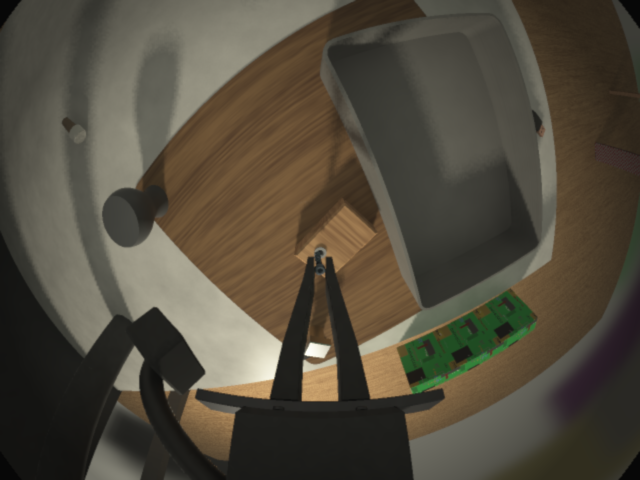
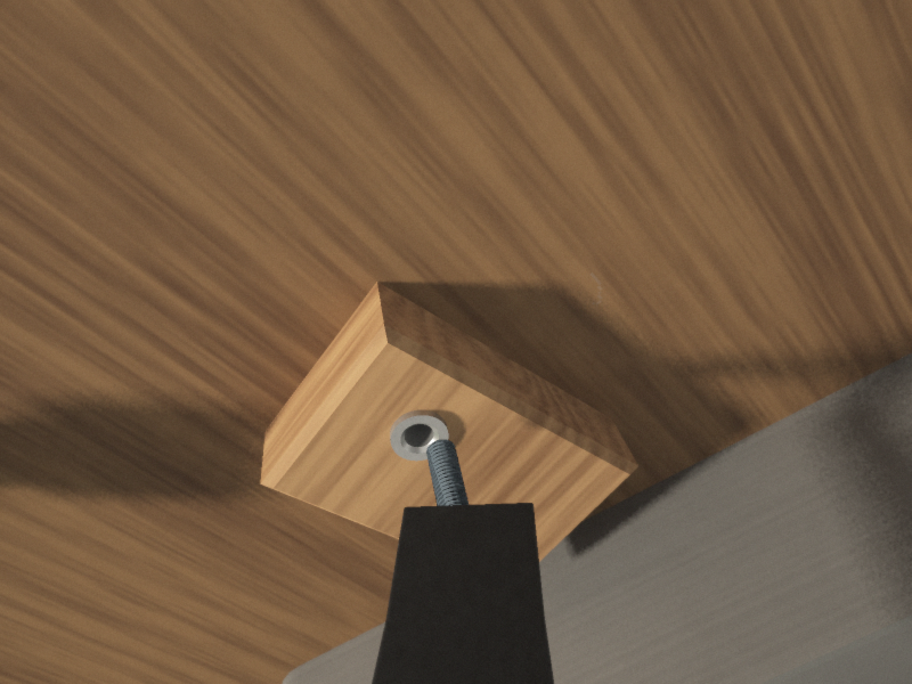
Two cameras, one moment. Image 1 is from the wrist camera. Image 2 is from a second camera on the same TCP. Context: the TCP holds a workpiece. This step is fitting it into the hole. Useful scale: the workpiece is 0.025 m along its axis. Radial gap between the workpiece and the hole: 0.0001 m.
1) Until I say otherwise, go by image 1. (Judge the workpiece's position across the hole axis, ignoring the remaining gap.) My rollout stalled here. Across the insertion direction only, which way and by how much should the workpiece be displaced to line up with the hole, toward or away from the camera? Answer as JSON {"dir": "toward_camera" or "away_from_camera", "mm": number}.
{"dir": "away_from_camera", "mm": 3.1}
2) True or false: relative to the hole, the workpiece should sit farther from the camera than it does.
True
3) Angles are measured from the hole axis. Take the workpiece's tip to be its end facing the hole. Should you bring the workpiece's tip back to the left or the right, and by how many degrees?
The right, 3°
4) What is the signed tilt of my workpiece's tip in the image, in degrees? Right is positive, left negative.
-3°
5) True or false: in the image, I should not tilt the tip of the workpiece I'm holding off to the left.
True
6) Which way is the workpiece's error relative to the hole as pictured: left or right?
Left
